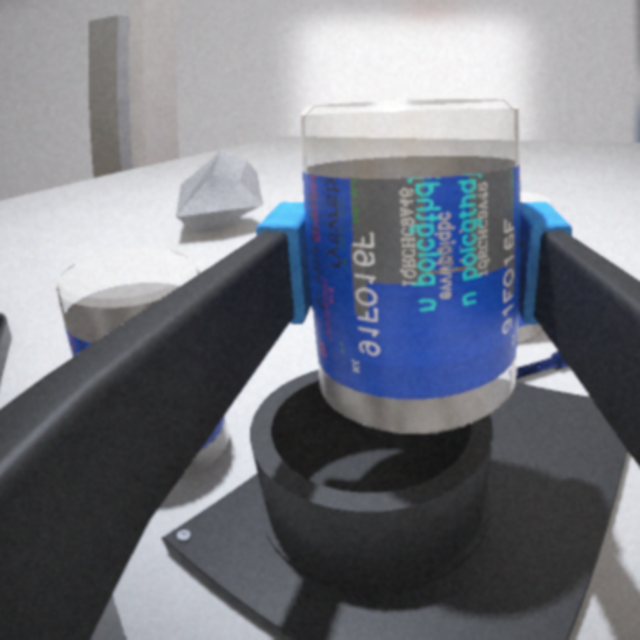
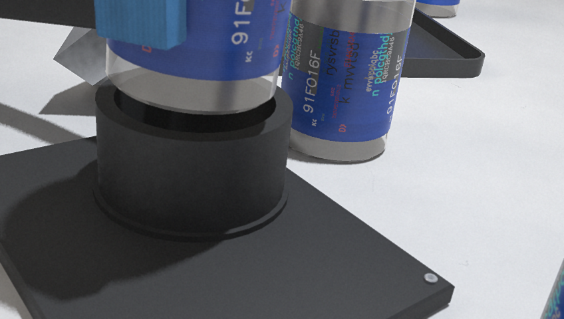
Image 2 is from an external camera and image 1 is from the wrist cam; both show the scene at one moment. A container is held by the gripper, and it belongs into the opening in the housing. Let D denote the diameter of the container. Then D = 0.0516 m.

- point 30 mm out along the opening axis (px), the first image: (366, 328)
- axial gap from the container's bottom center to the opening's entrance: 0.0109 m
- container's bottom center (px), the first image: (417, 381)
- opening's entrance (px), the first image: (370, 422)
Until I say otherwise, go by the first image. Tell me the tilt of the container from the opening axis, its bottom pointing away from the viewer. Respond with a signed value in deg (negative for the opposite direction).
-3
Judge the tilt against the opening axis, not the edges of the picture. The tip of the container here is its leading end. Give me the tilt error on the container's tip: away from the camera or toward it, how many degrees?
Toward the camera, 3°
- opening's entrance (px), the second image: (196, 97)
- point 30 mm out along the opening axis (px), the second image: (200, 8)
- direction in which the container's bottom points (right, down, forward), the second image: [-0.17, 0.87, 0.46]
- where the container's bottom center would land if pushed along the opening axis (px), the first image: (417, 412)
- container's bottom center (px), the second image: (192, 81)
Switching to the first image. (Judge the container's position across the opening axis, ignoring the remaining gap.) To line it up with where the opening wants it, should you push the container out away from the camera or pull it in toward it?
Pull in
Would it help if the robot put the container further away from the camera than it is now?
No
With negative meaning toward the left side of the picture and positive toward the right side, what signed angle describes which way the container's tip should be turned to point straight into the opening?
-2°
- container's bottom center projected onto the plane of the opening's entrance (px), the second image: (190, 113)
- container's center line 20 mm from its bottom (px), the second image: (198, 18)
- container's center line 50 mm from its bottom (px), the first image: (412, 199)
